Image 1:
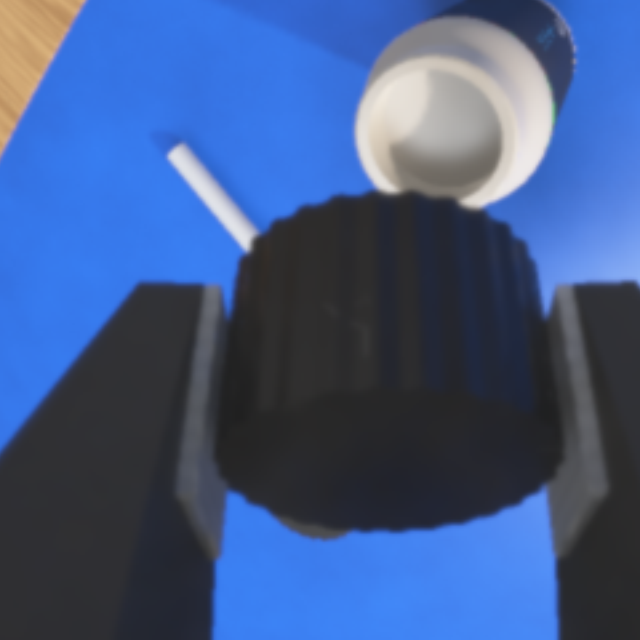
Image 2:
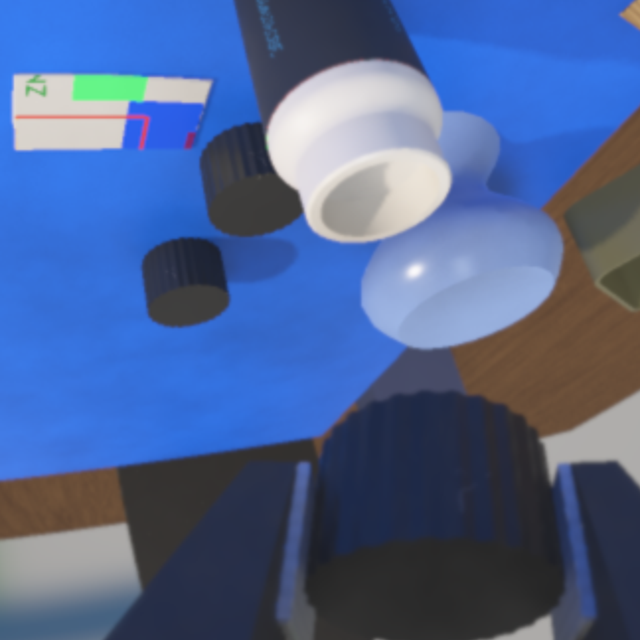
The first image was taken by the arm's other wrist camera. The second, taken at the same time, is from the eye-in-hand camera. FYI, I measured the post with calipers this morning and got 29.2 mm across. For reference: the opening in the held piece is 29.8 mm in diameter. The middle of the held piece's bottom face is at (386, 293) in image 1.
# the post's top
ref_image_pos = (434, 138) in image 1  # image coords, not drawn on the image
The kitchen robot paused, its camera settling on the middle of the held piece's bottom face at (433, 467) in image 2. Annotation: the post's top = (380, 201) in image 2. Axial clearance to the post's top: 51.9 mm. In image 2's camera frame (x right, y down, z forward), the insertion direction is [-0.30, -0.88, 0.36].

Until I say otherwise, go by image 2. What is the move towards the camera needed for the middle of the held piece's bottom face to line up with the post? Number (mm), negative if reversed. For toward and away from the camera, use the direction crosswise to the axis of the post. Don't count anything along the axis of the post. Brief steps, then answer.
Image 2: leading end at (433, 467), post at (380, 201)
Image 1: leading end at (386, 293), post at (434, 138)
Let g be the gap along the axis, d the offset away from image 2's camera, and s the offset to the right in image 2
s ≈ -6.3 mm
In image 2 it looks 40.7 mm out along the axis: 0.84 g + 0.55 d + 0.02 s = 40.7
In image 1 it looks 17.0 mm out along the axis: 0.35 g - 0.66 d + 0.66 s = 17.0
Solving: g = 51.7 mm, d = -4.7 mm
Answer: -4.7
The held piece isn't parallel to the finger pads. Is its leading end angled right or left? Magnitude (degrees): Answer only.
0°
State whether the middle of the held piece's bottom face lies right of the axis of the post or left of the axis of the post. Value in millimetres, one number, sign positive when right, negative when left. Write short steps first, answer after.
Leading end at (433, 467), post at (380, 201)
Gap along the axis ≈ 51.9 mm
Pushed straight on, it lands at (344, 198)
Its miss has a component of 33.6 px left
Scale that way ≈ 5.29 px/mm
Offset = 33.6 / 5.29 = 6.4 mm
Answer: -6.4
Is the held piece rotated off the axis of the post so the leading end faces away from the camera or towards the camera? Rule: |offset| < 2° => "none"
away
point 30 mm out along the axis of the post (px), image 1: (384, 193)
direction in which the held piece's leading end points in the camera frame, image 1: [0.01, -0.65, 0.76]
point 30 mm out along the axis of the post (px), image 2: (430, 339)
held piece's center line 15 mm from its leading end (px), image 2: (434, 551)
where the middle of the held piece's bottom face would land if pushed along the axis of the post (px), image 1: (472, 164)
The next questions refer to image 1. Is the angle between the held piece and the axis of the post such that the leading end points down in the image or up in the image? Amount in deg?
27° up
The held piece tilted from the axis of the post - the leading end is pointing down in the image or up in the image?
up
